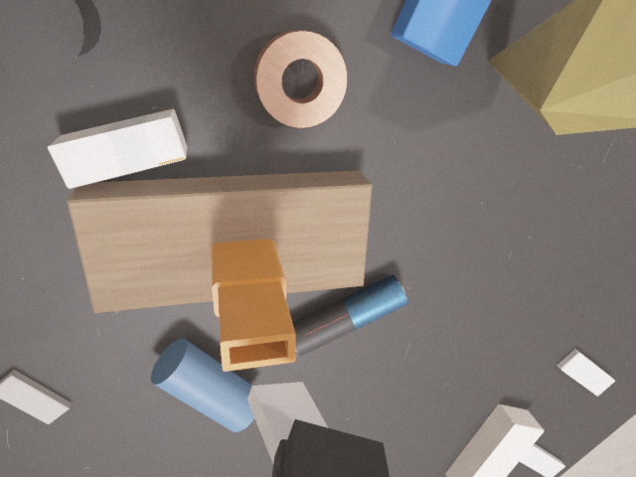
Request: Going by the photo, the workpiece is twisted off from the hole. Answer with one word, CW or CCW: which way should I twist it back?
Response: CCW

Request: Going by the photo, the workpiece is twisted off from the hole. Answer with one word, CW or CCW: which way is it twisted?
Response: CW

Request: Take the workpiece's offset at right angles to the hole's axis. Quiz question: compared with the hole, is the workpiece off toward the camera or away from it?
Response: Away from it

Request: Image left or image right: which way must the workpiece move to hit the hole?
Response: Image left

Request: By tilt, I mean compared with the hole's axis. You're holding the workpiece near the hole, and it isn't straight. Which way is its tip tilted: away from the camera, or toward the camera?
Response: toward

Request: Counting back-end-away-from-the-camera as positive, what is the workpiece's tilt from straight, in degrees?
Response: 5 degrees

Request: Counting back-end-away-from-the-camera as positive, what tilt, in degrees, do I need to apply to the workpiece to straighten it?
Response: -5 degrees

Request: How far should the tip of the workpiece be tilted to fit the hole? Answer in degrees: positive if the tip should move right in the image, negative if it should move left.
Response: +12°

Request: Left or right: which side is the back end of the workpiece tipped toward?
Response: Right

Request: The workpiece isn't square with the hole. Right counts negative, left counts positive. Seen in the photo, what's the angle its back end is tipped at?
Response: -12°
